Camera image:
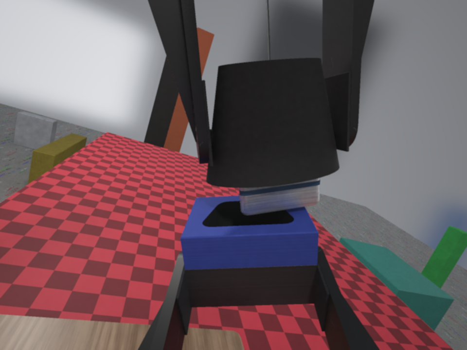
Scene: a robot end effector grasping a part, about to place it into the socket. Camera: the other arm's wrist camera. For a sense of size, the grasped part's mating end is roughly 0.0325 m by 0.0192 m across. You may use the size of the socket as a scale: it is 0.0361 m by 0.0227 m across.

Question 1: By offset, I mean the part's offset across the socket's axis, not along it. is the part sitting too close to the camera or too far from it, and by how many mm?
too far from the camera, 3.8 mm
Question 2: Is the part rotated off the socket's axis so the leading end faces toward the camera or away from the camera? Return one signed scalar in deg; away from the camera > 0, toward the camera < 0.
-0.8
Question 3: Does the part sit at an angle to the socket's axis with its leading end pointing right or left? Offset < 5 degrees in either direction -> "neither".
neither
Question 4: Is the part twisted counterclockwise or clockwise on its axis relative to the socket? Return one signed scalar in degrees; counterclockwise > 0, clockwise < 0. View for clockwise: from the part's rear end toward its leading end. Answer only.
12.2
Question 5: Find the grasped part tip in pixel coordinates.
(274, 201)
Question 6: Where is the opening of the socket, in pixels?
(247, 211)
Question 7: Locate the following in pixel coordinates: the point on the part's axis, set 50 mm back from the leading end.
(270, 76)
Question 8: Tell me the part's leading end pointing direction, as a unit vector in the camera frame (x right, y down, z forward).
[0.08, 0.95, 0.31]
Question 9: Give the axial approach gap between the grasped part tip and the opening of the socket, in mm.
2.9 mm
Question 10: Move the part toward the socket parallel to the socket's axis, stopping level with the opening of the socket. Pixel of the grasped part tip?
(274, 207)
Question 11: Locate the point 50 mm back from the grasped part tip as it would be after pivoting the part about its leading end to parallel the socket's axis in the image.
(272, 76)
